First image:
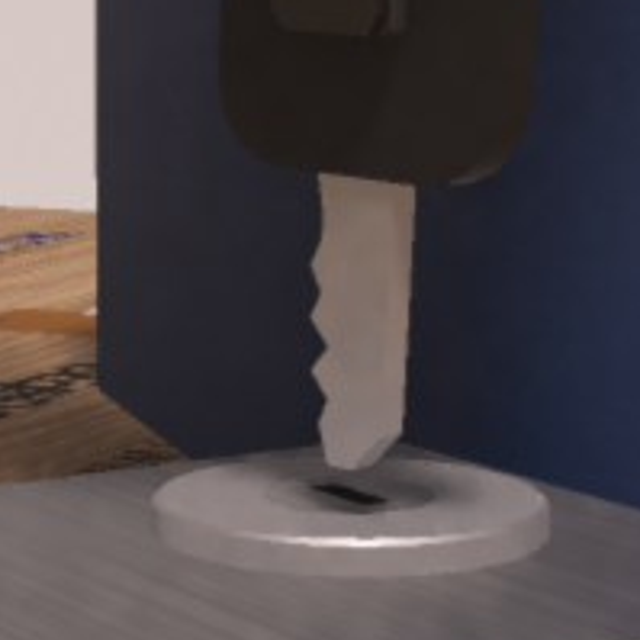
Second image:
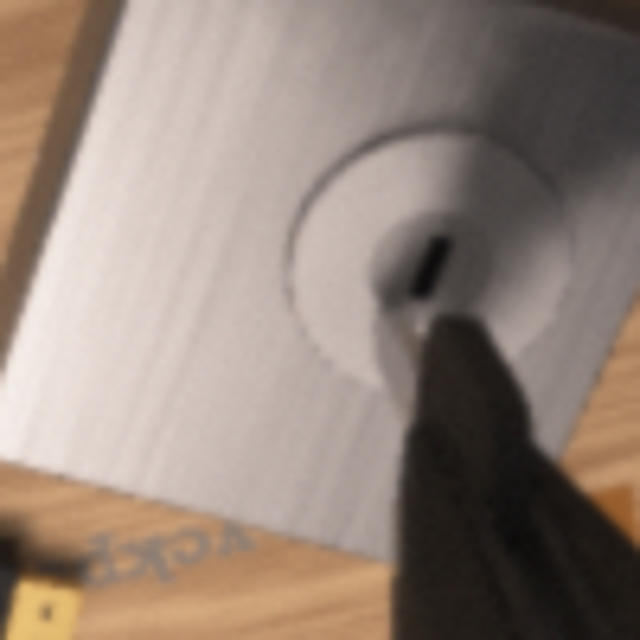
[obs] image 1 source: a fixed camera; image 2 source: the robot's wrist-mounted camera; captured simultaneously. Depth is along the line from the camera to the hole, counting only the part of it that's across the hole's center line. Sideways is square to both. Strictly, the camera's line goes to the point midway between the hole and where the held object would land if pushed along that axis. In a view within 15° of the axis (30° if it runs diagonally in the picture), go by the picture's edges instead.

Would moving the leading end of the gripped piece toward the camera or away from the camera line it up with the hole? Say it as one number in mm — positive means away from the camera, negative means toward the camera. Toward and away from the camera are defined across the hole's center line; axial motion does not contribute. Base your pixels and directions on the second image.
-0.6
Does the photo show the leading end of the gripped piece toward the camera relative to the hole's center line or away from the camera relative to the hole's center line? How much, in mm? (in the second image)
Away, 0.6 mm
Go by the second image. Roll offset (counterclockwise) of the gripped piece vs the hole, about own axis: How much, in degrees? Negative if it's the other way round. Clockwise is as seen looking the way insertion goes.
15
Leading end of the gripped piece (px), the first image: [349, 464]
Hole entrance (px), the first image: [349, 494]
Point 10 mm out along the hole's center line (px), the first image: [351, 370]
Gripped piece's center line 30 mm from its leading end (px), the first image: [369, 68]
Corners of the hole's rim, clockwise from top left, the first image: [307, 487], [335, 484], [392, 502], [363, 506]
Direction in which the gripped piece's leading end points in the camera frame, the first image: [-0.02, 0.96, 0.26]
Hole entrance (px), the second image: [430, 268]
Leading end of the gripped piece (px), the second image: [385, 317]
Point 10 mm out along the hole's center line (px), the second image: [452, 302]
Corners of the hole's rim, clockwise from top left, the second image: [431, 232], [455, 239], [428, 303], [405, 296]
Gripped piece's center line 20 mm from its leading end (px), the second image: [425, 404]
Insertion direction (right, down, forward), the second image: [0.00, -0.38, 0.93]
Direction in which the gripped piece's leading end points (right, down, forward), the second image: [0.01, -0.42, 0.91]
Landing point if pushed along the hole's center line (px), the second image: [378, 304]
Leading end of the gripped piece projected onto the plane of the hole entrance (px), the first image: [349, 514]
